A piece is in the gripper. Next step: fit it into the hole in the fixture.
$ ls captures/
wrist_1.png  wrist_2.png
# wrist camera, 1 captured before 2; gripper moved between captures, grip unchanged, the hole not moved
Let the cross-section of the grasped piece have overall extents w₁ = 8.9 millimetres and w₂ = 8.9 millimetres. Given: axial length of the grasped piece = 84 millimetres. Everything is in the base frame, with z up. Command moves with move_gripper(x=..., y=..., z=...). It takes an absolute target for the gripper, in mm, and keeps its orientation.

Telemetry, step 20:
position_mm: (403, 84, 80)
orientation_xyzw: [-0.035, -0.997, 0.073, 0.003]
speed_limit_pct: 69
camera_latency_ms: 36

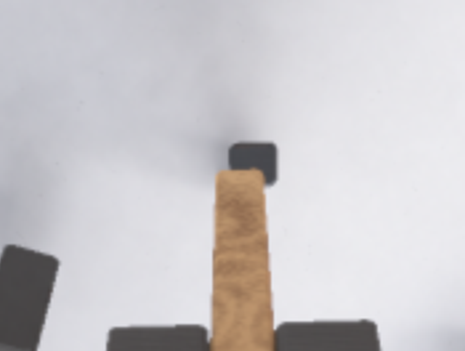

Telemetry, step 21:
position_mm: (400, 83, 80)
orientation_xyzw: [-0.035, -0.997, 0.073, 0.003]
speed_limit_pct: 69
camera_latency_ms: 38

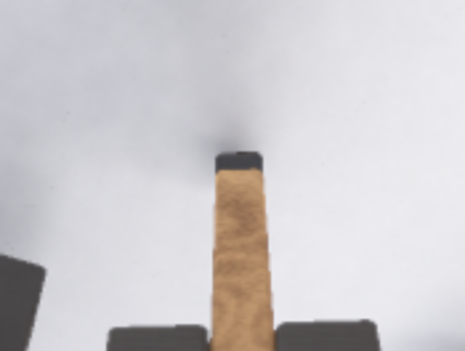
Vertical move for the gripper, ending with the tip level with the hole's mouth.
move_gripper(x=400, y=83, z=73)
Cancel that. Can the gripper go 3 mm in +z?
move_gripper(x=400, y=83, z=83)
